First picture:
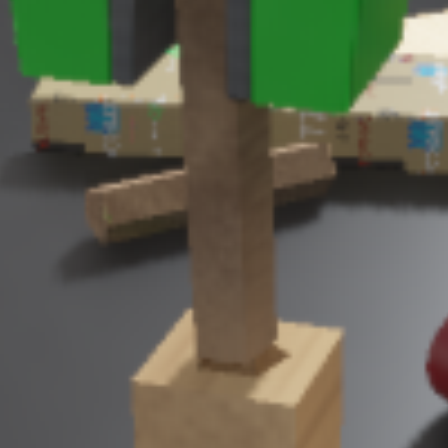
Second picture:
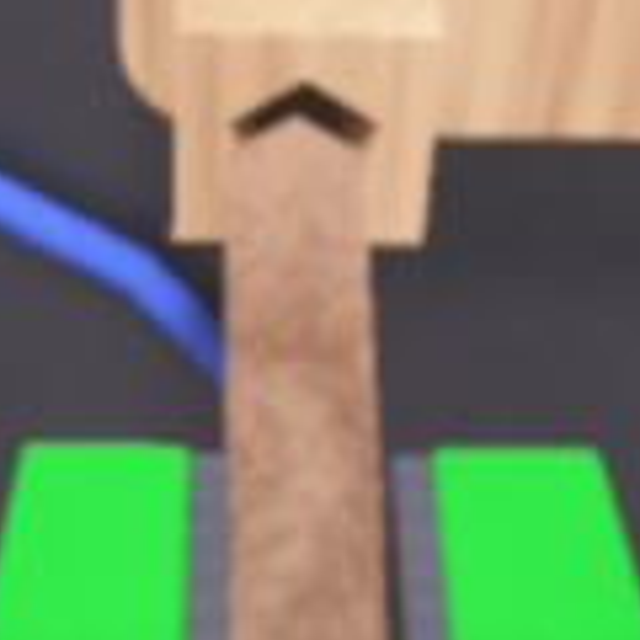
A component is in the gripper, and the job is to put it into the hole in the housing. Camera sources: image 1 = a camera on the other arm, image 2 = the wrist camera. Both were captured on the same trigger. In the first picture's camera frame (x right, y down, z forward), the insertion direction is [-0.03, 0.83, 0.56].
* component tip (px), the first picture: [232, 345]
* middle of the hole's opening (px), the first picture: [240, 355]
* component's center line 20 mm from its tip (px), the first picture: [225, 184]
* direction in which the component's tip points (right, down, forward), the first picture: [0.00, 0.77, 0.64]
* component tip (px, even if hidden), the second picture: [293, 162]
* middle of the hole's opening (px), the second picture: [303, 142]
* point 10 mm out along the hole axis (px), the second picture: [306, 233]
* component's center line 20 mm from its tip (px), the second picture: [299, 377]
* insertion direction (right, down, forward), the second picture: [0.02, -0.66, 0.75]
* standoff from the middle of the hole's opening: 1 mm
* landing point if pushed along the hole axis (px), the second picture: [293, 150]
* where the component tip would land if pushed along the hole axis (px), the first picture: [232, 357]

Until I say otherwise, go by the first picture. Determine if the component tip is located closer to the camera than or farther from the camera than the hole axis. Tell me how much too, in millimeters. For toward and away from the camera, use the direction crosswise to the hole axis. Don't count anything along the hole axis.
0 mm

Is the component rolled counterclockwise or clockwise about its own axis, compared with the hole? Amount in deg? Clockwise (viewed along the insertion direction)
1 degree counterclockwise

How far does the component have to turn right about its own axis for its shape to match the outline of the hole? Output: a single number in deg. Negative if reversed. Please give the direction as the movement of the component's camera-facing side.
-1

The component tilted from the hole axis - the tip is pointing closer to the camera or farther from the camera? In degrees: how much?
6 degrees farther

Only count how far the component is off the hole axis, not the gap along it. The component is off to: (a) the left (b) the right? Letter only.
a

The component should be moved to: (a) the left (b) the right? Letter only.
b

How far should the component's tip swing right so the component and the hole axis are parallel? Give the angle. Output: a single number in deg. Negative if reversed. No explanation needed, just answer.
-2

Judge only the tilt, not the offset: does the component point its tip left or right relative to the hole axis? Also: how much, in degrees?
2 degrees right
